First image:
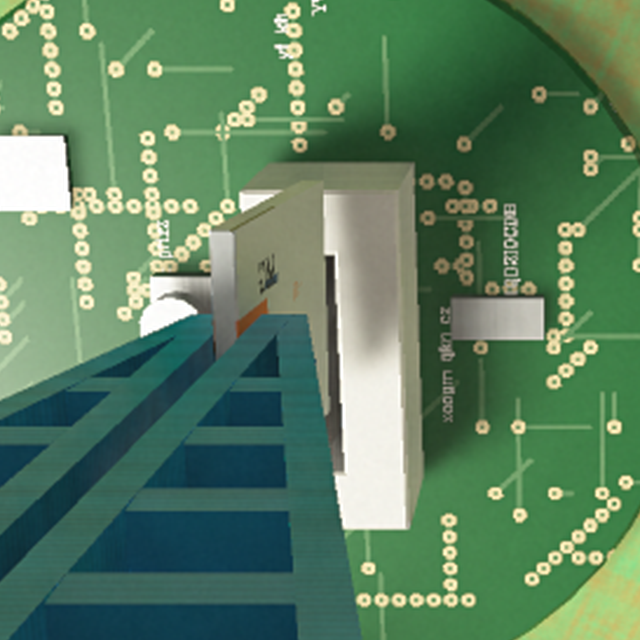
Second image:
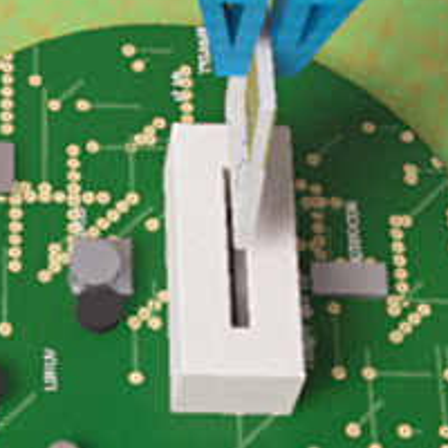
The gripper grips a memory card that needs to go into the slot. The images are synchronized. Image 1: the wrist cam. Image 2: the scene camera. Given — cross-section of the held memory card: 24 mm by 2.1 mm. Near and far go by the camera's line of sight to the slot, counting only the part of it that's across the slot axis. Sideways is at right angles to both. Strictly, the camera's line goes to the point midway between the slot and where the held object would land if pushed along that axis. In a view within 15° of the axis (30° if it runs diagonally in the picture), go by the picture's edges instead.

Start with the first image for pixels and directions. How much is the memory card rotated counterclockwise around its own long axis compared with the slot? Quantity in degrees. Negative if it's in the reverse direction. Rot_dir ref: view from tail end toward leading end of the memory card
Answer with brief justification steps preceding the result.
Across its leading end, its midline runs from (313, 179) to (319, 410)
Matched to the slot, that would run from (313, 179) to (319, 410)
So it's rolled about 0°
So: 0
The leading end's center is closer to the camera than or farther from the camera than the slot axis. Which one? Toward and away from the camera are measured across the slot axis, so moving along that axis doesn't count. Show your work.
The first image: leading end at (316, 296), slot at (326, 366)
The second image: leading end at (237, 175), slot at (237, 244)
Let g be the gap along the axis, d the offset away from the first image's camera, and s the offset to the right in the first image
s ≈ -4.5 mm
In the first image it looks -5.9 mm out along the axis: 0.39 g + 0.92 d + 0.04 s = -5.9
In the second image it looks 9.1 mm out along the axis: 0.47 g - 0.86 d - 0.2 s = 9.1
Solving: g = 3.4 mm, d = -7.7 mm
So: Closer
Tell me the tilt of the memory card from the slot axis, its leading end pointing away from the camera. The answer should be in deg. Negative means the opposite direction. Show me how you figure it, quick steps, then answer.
Leading end at (316, 296)
10 mm back along its center line: (293, 318)
If it were straight, that would be at (296, 328)
The difference has a component of 7.0 px closer to the camera
At about 9.91 px/mm, that's 7.0 / 9.91 = 0.7 mm
Its tail end leans asin(0.7 / 10) = 4° that way, so its leading end points farther from the camera
So: 4
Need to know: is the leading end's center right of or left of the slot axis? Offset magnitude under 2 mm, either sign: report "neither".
Left
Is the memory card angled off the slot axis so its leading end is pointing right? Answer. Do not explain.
Yes
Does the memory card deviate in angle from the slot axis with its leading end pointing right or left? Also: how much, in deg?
Right, 4 degrees
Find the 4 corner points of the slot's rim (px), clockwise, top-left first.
(308, 255), (334, 255), (344, 473), (320, 473)
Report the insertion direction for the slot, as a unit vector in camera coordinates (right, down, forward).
[0.00, -0.24, 0.97]
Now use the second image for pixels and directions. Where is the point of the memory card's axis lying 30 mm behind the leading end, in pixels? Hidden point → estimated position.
(260, 38)
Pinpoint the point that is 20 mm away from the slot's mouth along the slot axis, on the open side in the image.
(257, 174)
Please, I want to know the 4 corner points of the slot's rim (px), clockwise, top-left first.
(224, 165), (243, 166), (251, 326), (231, 326)
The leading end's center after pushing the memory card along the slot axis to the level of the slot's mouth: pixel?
(234, 187)
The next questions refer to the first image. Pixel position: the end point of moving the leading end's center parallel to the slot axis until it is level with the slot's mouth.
(322, 286)
